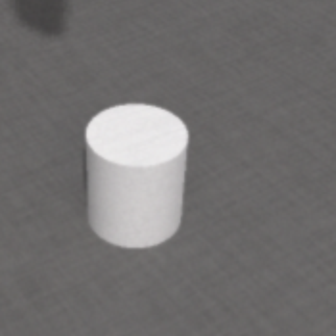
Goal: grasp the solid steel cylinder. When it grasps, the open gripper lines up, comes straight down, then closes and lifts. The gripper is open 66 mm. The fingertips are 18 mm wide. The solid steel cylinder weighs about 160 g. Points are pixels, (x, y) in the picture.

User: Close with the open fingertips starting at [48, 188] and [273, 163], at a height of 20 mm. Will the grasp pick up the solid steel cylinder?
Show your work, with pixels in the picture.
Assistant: Way in: clear.
The fingers overlap it by 11 mm from their tips.
Width at the pads: 28 mm
Once gripped, the pads press on it head-on.
Weight: about 160 g
Center of mass: [135, 175], 6 mm horizontally from the middle of where it's gripped
The pads can hold that.
Answer: Yes
